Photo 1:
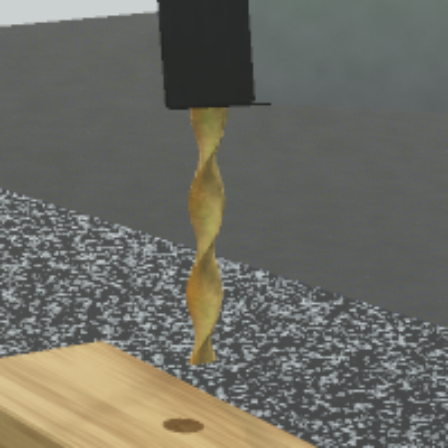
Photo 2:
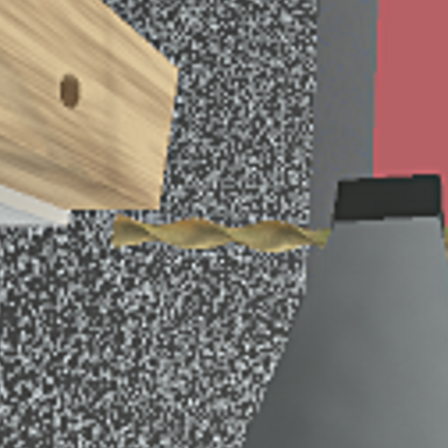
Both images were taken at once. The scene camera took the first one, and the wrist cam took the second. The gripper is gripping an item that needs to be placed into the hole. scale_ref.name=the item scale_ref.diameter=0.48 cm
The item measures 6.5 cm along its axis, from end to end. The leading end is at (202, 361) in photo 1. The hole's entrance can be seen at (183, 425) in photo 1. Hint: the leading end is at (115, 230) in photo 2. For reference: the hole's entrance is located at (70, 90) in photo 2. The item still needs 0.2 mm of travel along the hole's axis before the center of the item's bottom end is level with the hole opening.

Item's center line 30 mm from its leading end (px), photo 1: (208, 132)
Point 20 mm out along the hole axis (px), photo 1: (192, 262)
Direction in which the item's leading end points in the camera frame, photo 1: [-0.02, 0.99, 0.13]
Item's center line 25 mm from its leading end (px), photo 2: (278, 236)
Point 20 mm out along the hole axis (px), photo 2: (210, 89)
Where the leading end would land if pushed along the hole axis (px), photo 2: (114, 230)
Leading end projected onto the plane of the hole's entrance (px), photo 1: (202, 362)

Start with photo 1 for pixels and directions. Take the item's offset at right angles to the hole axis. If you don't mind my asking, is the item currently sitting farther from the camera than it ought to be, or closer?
farther

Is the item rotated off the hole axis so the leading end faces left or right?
Right

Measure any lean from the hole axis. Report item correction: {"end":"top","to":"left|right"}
{"end":"top","to":"right"}

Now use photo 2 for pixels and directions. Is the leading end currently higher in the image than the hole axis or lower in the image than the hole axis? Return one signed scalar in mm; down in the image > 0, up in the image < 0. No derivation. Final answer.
20

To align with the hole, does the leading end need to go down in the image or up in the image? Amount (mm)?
Up, 20 mm
